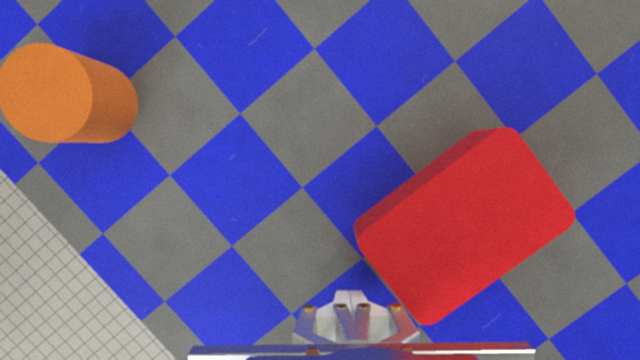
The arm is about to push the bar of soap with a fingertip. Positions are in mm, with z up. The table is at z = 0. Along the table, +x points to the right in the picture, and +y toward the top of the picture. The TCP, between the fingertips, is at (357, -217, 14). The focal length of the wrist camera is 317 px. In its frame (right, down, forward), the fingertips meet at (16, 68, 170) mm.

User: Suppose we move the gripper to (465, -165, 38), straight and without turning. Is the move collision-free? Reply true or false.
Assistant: false

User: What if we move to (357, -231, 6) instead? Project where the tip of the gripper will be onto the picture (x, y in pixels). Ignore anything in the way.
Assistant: (348, 323)

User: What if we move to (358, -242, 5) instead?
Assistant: (350, 338)

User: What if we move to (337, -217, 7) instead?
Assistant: (313, 299)

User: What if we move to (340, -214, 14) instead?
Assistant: (317, 299)

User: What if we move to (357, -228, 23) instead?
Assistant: (350, 334)

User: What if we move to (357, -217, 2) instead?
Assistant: (347, 295)
